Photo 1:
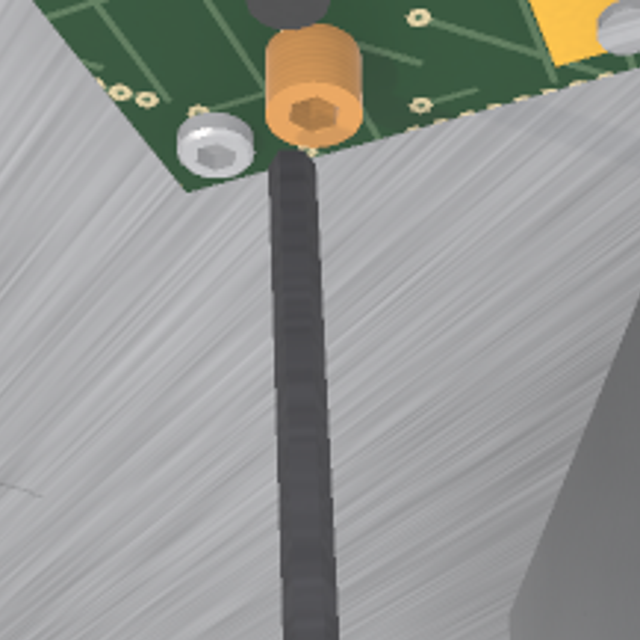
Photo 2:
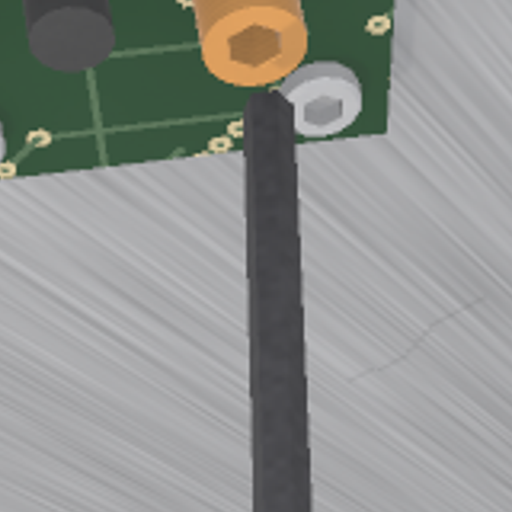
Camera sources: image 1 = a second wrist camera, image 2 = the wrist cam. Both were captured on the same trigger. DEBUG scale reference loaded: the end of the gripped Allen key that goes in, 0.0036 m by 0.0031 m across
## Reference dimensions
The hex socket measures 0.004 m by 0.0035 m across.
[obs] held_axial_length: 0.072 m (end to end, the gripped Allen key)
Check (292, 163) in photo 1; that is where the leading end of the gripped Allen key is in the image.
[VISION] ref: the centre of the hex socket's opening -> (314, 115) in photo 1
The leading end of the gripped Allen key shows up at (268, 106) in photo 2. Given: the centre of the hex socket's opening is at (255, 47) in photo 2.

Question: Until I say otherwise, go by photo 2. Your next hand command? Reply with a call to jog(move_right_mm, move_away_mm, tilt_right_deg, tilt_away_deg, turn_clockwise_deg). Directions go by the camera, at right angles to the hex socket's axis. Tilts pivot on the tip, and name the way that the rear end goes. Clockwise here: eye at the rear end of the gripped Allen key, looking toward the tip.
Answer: jog(-0.1, -2.0, 7, 5, -21)
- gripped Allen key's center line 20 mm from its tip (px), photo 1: (300, 376)
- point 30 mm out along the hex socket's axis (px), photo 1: (323, 478)
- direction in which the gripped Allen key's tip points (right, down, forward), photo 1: [-0.06, -0.89, 0.46]
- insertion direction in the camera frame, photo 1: [-0.03, -0.95, 0.32]
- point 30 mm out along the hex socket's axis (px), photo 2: (331, 417)
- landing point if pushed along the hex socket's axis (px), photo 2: (260, 68)
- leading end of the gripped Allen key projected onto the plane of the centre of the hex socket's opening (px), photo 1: (291, 125)
